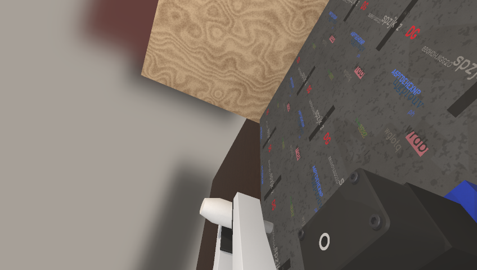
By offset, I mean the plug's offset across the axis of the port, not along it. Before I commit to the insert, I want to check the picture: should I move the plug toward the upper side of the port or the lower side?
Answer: Move it toward the upper side in the picture.

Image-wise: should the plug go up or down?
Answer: Up

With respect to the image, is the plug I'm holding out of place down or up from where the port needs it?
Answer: down

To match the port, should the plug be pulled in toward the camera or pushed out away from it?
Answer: Pushed out

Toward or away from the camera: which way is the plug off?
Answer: Toward the camera

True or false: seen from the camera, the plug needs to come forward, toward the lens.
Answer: False
